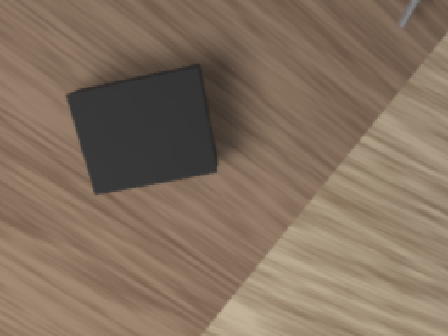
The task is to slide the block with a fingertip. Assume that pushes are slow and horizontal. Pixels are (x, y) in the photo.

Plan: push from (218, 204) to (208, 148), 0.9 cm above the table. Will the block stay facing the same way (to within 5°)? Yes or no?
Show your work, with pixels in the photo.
In the photo, it goes mostly up.
The center of mass is at (146, 130).
The push's line passes right of the center of mass.
Pushing up, right of the center of mass, turns it counterclockwise.
Answer: No
